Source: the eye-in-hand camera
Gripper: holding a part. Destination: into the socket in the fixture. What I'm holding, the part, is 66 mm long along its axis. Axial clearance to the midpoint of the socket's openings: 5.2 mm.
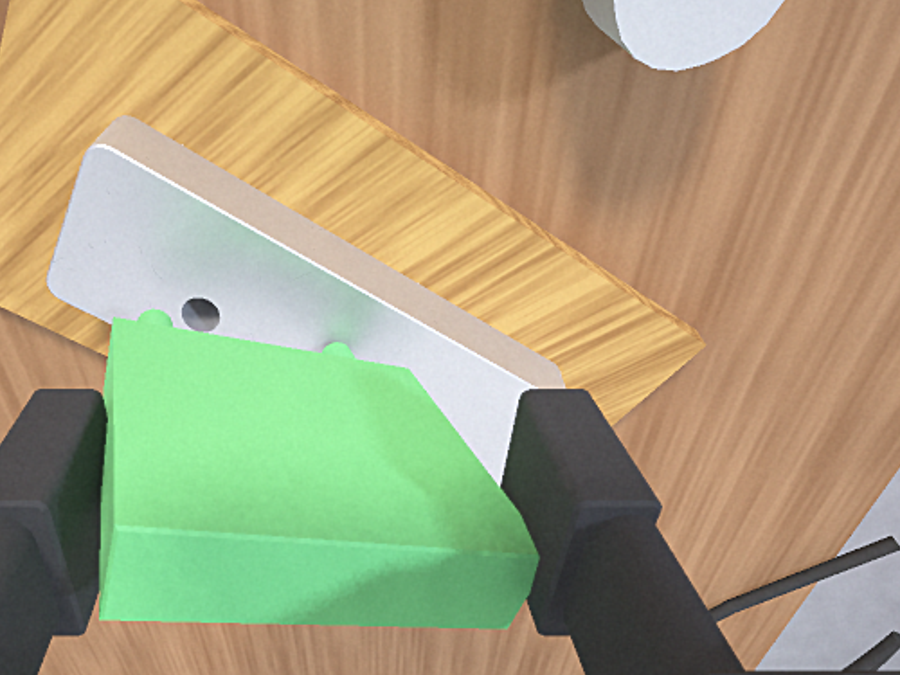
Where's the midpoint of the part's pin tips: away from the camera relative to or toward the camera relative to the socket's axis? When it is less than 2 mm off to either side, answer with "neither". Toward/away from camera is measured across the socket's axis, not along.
Toward
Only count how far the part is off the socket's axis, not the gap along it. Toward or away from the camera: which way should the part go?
Away from the camera
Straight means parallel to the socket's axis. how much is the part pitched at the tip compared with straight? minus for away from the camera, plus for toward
-11°
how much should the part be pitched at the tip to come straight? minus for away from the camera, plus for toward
+11°
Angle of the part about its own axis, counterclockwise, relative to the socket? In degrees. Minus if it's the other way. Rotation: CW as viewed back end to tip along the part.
12
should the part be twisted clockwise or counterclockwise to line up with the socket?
clockwise
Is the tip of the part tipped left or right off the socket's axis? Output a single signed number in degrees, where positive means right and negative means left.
-15
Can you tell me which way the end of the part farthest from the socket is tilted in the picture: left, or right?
Right
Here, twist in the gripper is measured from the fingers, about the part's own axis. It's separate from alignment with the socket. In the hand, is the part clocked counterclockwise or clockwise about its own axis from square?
Clockwise
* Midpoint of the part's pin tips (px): [249, 341]
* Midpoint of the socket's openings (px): [281, 356]
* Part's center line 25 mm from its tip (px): [274, 406]
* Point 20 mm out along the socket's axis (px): [270, 418]
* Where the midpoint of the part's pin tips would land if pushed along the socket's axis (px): [252, 326]
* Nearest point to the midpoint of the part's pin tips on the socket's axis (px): [278, 371]
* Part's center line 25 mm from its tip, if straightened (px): [229, 424]
